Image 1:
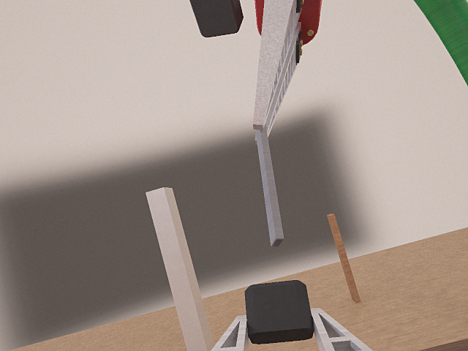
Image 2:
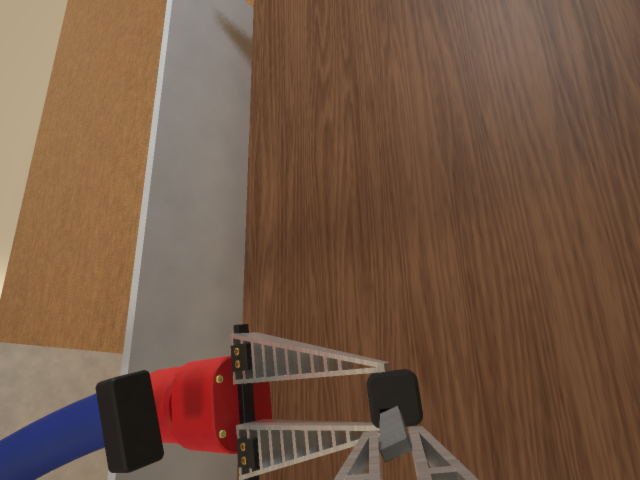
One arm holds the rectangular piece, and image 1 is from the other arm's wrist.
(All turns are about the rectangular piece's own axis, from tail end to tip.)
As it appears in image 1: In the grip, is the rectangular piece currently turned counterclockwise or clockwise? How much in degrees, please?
Clockwise, 18°
